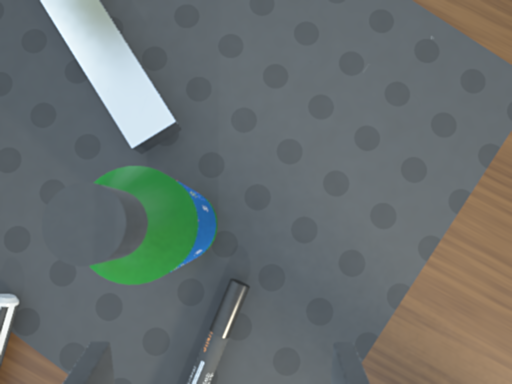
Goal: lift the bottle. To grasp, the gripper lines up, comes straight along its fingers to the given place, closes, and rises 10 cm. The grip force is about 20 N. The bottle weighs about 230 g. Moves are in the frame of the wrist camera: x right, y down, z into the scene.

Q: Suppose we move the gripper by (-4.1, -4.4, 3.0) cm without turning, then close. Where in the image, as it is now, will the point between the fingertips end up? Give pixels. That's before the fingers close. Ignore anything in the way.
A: (129, 218)

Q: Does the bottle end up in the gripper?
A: Yes

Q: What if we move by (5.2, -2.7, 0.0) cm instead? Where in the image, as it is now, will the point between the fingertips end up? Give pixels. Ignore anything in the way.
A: (380, 279)

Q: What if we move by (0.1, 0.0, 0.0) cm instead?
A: (226, 360)

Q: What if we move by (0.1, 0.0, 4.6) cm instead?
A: (234, 312)

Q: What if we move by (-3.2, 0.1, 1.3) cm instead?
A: (136, 345)

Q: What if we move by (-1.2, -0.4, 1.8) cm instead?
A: (195, 326)

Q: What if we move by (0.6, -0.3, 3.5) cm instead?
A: (244, 315)

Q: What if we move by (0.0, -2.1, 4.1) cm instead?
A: (231, 269)
